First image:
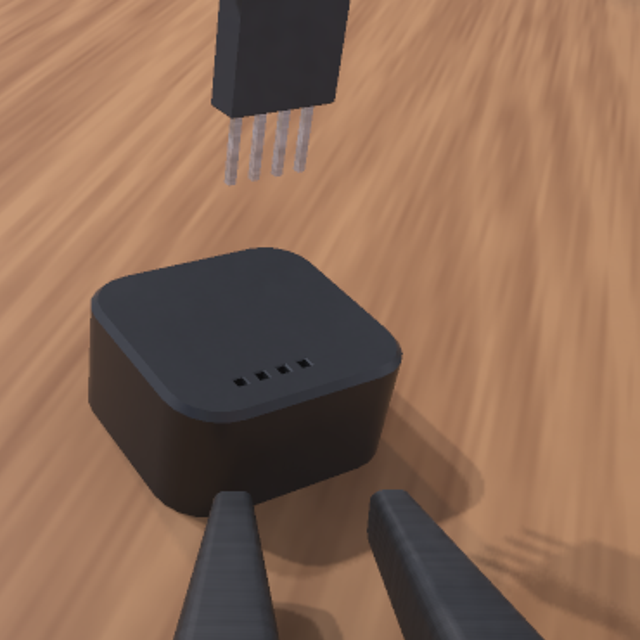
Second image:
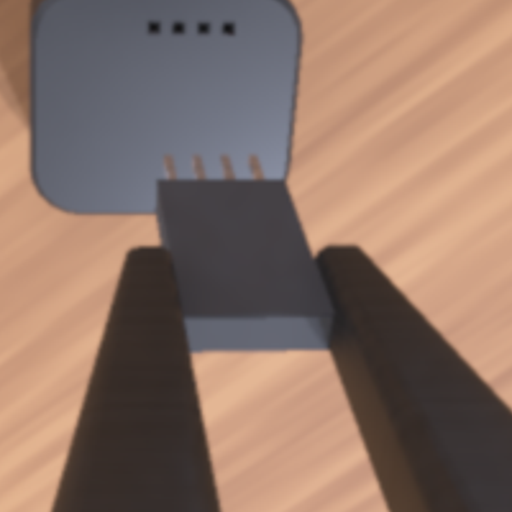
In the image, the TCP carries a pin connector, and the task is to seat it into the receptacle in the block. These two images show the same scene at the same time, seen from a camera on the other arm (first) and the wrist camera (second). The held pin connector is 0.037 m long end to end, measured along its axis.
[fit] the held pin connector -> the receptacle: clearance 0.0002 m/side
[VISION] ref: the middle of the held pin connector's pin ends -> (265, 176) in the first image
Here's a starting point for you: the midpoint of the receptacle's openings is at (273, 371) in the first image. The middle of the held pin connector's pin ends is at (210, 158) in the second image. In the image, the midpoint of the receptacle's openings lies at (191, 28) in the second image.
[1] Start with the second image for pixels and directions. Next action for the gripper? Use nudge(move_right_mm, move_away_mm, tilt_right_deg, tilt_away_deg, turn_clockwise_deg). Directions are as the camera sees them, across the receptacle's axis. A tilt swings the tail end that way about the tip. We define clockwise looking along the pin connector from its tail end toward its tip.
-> nudge(2.7, -7.8, 1, -2, 0)
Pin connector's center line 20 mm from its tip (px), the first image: (284, 12)
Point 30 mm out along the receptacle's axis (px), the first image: (308, 170)
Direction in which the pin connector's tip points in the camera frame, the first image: [-0.08, 0.79, 0.61]
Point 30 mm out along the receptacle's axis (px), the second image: (219, 111)
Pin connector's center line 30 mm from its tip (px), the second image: (245, 294)
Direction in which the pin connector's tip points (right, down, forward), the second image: [-0.06, -0.46, 0.89]
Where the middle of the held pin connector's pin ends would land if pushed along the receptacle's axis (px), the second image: (188, 83)
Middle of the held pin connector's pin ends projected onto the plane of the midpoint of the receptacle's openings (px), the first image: (241, 338)
